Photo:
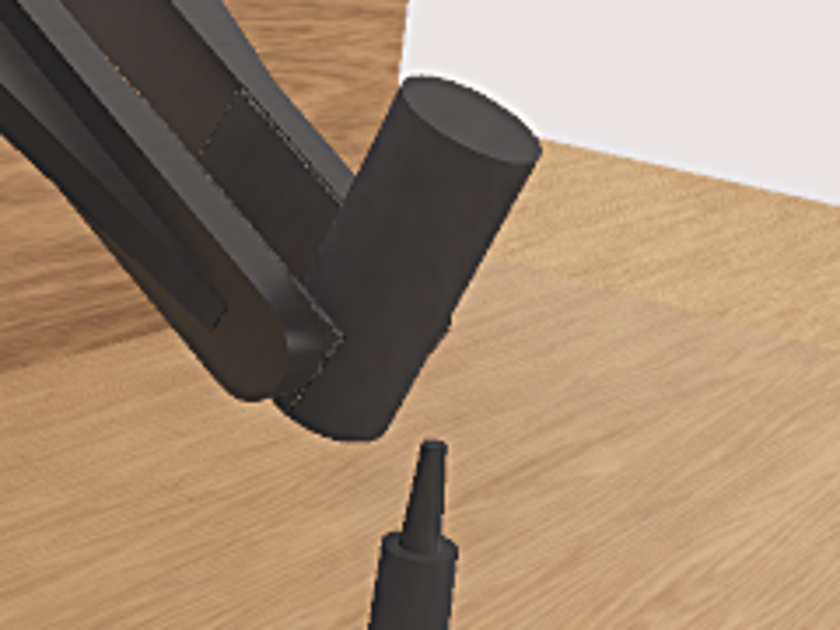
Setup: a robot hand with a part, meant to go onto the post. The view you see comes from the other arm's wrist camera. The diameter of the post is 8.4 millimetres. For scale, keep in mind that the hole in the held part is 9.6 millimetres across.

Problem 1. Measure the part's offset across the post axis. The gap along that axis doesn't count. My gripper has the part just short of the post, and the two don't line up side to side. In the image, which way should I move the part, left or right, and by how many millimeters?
Right, 10.7 mm

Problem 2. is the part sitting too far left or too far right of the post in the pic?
too far left

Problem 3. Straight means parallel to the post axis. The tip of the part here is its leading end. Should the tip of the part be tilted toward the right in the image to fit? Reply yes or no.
yes

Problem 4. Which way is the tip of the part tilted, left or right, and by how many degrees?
Left, 19 degrees

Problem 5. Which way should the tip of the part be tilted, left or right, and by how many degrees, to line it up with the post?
Right, 19 degrees

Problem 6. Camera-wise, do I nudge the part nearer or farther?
farther

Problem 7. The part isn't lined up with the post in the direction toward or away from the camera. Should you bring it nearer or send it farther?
Farther

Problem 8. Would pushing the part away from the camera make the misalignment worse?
No

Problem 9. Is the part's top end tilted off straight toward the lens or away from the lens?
Toward the lens, 12 degrees.

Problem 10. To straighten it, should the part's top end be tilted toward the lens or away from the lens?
Away from the lens, 12 degrees.
